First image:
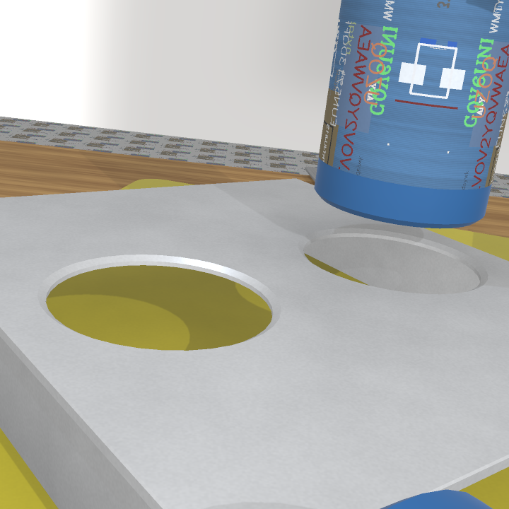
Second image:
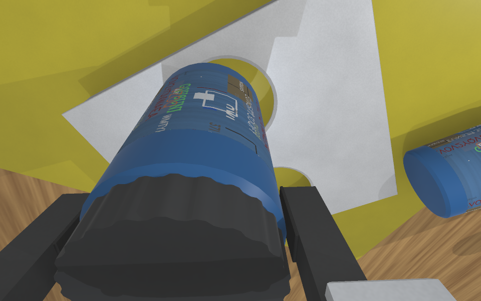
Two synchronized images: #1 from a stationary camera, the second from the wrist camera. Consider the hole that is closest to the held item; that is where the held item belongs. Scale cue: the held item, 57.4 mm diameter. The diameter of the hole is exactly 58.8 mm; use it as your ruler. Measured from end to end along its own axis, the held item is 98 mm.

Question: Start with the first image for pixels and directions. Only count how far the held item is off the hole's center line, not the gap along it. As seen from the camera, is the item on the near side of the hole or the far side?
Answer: far

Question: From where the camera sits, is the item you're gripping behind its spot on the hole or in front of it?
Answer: Behind

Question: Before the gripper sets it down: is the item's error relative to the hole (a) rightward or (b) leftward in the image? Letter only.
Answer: b

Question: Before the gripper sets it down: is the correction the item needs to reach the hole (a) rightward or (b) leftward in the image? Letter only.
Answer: a

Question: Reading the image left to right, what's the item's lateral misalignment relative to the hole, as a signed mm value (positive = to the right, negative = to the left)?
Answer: -1.4 mm
